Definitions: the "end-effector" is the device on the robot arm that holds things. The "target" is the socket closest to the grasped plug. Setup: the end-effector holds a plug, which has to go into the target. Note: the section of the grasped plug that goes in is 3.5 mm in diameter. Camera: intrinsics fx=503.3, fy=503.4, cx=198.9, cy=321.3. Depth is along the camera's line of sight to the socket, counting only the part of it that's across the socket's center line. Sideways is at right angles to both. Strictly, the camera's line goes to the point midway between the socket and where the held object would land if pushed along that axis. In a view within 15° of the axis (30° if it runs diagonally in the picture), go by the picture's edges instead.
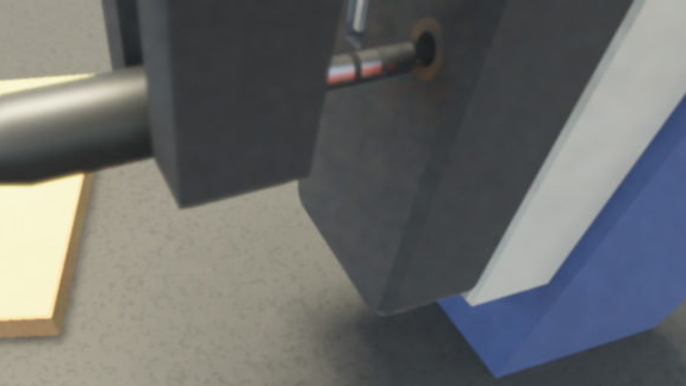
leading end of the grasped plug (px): [409, 57]
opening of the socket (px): [426, 49]
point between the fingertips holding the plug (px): [201, 138]
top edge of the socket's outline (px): [425, 31]
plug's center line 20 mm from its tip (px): [258, 89]
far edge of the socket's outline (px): [416, 51]
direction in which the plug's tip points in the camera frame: [0.94, -0.28, 0.19]
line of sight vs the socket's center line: 56°
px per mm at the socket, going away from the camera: 5.5
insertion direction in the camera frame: [0.96, -0.27, 0.11]
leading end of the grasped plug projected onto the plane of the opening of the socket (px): [411, 56]
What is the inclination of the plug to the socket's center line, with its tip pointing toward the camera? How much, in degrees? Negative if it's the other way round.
-5
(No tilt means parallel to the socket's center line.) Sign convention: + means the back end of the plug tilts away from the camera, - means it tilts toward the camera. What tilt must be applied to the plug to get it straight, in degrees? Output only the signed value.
+5
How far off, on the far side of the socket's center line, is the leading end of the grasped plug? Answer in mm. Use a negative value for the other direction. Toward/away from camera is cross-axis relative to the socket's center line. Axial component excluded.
3
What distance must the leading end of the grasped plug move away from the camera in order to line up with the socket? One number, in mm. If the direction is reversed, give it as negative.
-3
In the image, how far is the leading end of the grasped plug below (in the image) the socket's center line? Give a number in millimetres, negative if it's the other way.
0
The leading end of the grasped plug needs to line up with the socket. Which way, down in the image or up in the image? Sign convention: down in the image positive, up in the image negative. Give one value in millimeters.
0
